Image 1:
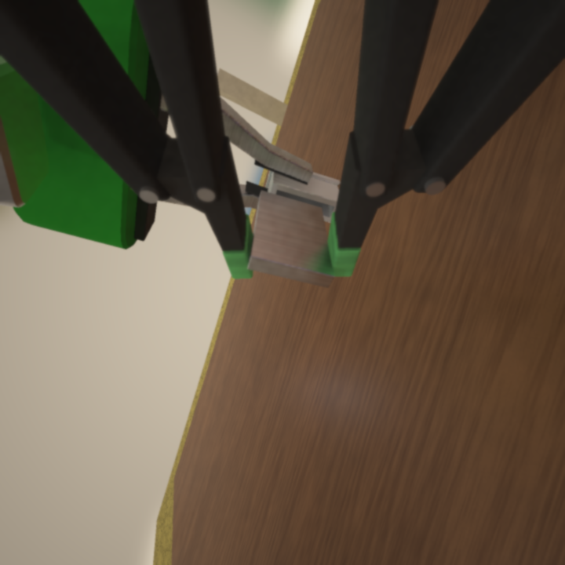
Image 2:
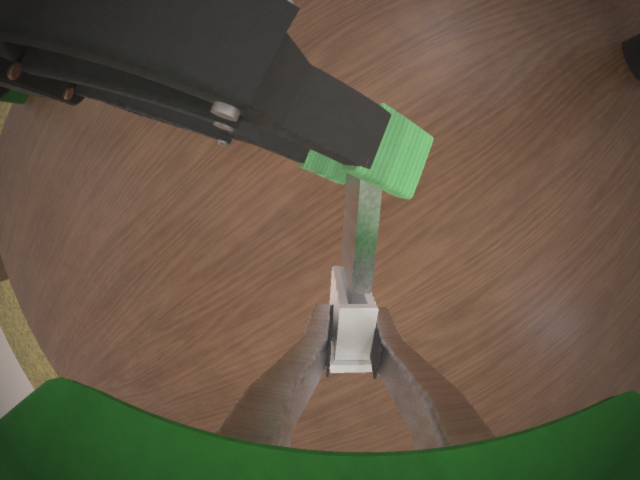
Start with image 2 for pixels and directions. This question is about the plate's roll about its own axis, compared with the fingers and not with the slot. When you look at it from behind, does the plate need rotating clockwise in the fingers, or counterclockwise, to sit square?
counterclockwise

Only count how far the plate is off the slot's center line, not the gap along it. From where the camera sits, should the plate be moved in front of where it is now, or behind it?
behind

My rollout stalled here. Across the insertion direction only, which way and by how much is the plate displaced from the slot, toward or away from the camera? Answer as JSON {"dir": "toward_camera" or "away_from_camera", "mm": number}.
{"dir": "toward_camera", "mm": 9}
